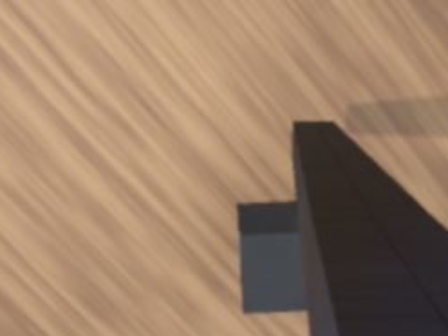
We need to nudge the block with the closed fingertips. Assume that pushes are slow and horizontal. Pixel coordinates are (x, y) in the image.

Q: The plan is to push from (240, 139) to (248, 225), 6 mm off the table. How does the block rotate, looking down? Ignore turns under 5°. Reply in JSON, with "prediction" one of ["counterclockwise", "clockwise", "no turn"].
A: {"prediction": "counterclockwise"}
